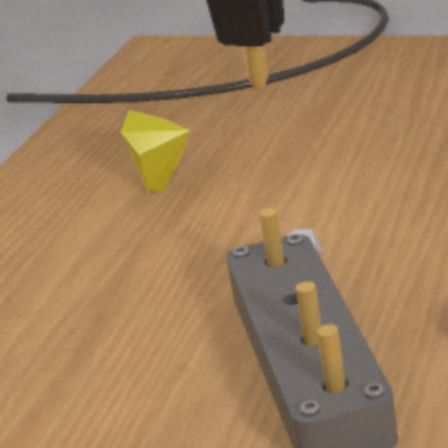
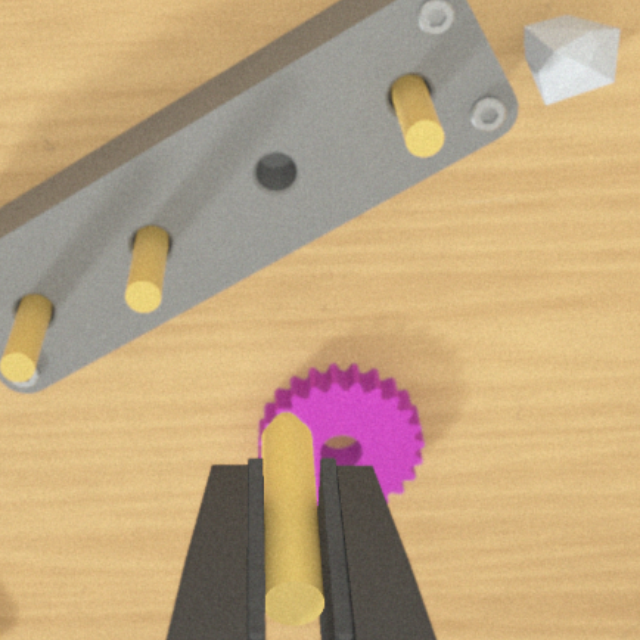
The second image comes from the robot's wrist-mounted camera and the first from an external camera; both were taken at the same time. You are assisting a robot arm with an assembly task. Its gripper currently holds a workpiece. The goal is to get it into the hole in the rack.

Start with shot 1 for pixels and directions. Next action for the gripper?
It's lined up and straight, so push it straight in.
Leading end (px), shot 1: (259, 87)
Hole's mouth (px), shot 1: (293, 297)
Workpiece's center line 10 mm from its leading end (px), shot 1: (255, 57)
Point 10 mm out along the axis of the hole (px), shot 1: (289, 272)
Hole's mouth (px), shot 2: (276, 173)
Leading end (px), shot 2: (286, 421)
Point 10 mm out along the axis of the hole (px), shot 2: (277, 196)
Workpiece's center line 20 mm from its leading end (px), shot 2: (290, 530)
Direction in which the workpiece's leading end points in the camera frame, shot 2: [-0.01, -0.54, 0.84]
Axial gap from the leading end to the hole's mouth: 77.1 mm
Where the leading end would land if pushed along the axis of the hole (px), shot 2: (275, 172)
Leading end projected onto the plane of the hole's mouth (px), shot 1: (292, 298)
